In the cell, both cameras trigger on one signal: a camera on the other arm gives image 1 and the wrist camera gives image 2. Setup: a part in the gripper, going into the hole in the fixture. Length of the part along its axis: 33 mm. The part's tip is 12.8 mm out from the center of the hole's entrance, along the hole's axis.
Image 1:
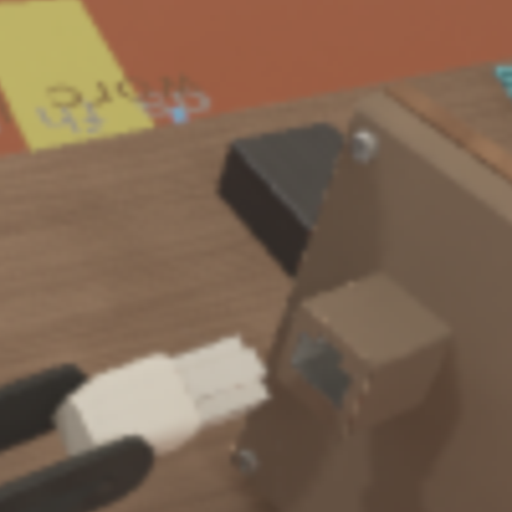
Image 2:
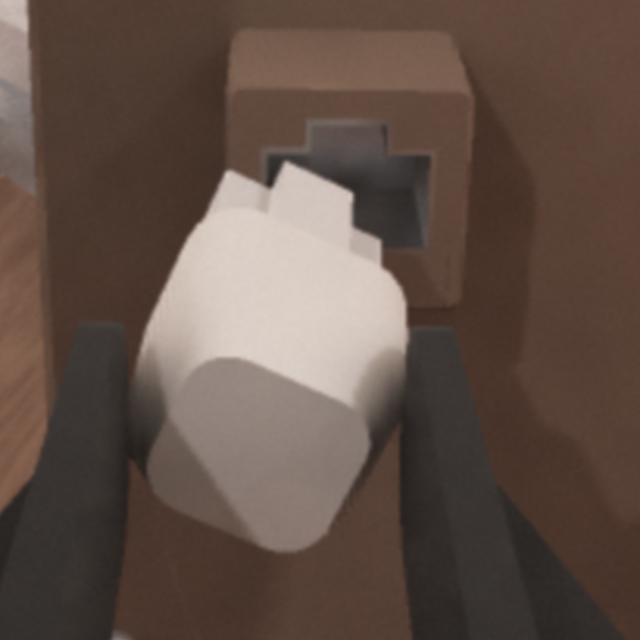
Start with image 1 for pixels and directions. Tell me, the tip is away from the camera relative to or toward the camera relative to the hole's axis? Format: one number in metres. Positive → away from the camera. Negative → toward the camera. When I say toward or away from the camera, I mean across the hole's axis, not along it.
0.002
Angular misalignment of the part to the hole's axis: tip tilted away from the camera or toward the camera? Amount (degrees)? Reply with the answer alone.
2° toward
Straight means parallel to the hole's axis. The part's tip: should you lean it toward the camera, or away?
away
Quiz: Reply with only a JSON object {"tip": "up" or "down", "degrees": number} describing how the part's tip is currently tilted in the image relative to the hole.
{"tip": "down", "degrees": 2}
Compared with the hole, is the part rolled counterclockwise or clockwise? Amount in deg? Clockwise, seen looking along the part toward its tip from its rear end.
24° clockwise
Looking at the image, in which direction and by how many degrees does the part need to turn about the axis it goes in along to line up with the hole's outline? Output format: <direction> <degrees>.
counterclockwise 24
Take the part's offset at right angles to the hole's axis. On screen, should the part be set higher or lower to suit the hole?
lower
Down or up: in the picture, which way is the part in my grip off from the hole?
up
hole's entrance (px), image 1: (321, 371)
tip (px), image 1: (244, 374)
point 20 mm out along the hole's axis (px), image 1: (227, 409)
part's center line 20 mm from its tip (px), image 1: (144, 410)
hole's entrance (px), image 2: (347, 201)
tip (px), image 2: (284, 245)
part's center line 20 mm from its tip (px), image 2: (270, 359)
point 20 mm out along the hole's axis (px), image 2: (357, 294)
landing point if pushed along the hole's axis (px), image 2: (284, 189)
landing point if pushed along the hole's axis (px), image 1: (303, 350)
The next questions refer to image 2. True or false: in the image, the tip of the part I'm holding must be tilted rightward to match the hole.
False
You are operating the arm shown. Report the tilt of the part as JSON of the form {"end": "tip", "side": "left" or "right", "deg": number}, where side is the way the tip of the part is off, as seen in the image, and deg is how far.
{"end": "tip", "side": "right", "deg": 3}
